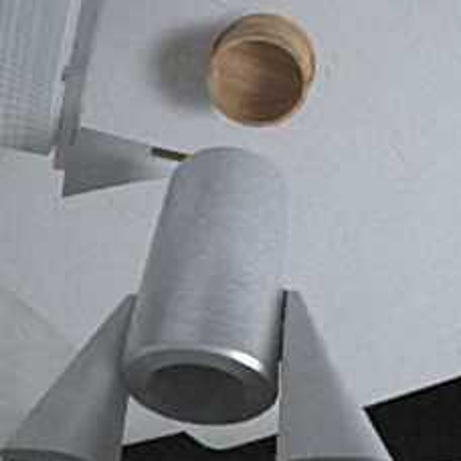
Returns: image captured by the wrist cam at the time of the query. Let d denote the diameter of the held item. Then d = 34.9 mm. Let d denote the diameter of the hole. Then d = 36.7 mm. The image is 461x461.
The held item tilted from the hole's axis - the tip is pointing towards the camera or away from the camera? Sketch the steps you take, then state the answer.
If it were straight, the held item would be seen about 36° from end-on
It's seen about 42° from end-on
Its back end leans 42 - 36 = 6° away from the camera, so its tip points towards the camera
Answer: Towards
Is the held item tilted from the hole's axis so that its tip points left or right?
Left
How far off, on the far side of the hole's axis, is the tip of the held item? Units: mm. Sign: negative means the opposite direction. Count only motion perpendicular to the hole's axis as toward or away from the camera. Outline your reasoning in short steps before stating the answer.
Tip at (229, 196), hole at (257, 82)
Gap along the axis ≈ 80.4 mm
Pushed straight in, it lands at (258, 82)
Its miss has a component of 0.8 px towards the camera
Scale that way ≈ 2.27 px/mm
Offset = 0.8 / 2.27 = 0.4 mm
Answer: -0.4
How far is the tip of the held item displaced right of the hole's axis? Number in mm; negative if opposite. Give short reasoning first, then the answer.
Tip at (229, 196), hole at (257, 82)
Gap along the axis ≈ 80.4 mm
Pushed straight in, it lands at (258, 82)
Its miss has a component of 1.2 px right
Scale that way ≈ 2.52 px/mm
Offset = 1.2 / 2.52 = 0.5 mm
Answer: 0.5
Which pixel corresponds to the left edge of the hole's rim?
(212, 72)
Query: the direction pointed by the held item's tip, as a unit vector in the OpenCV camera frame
[-0.01, -0.80, 0.60]
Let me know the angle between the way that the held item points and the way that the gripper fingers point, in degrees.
1
